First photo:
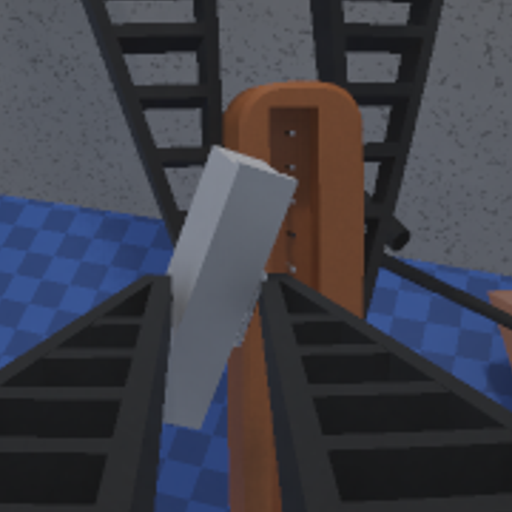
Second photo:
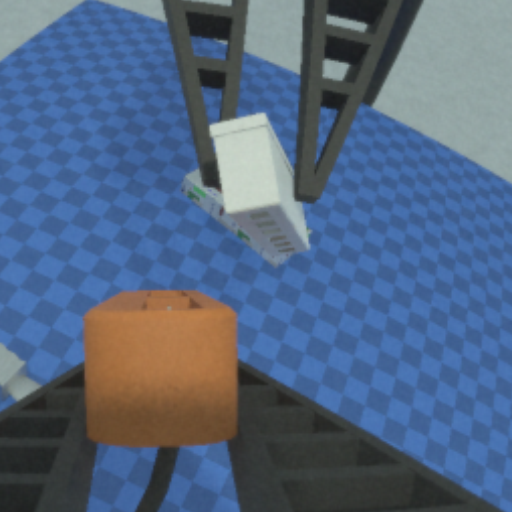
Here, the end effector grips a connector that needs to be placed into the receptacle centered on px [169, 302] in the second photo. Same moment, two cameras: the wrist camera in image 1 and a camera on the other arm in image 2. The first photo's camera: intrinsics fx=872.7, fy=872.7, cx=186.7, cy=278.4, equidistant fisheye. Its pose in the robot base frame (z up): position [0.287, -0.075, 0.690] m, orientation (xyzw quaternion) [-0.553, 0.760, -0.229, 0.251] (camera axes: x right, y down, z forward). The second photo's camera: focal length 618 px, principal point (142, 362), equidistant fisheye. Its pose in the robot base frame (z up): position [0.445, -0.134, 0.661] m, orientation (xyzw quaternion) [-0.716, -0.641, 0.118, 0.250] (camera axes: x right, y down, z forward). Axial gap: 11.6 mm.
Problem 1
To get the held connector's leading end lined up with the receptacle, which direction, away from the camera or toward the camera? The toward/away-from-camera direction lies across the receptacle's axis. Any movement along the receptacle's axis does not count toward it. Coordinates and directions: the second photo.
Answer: Toward
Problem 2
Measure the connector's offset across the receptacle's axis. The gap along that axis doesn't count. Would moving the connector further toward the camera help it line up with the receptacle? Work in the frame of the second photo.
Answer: Yes
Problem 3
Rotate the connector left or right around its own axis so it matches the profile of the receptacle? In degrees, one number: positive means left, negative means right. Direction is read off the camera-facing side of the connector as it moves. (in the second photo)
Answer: -20
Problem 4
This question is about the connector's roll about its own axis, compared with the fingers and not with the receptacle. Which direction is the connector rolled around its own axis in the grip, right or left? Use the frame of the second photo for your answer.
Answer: Left
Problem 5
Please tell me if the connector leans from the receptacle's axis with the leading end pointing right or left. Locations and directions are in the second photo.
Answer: Right
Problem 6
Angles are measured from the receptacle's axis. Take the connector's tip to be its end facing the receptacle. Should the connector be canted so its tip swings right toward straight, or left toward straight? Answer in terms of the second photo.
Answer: Left
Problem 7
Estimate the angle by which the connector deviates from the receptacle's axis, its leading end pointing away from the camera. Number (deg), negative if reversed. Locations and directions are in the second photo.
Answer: -11
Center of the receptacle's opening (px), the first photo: (295, 219)
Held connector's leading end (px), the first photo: (194, 267)
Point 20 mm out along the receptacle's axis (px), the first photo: (327, 234)
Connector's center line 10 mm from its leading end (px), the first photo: (210, 291)
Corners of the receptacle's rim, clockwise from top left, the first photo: (268, 106), (318, 106), (319, 328), (271, 331)
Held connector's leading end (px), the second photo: (274, 235)
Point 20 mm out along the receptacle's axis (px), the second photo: (167, 185)
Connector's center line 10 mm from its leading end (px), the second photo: (266, 183)
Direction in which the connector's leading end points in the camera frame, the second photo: [0.12, 0.99, -0.05]
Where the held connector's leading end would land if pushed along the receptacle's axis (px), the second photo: (275, 299)
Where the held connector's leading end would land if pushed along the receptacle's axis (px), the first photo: (185, 256)
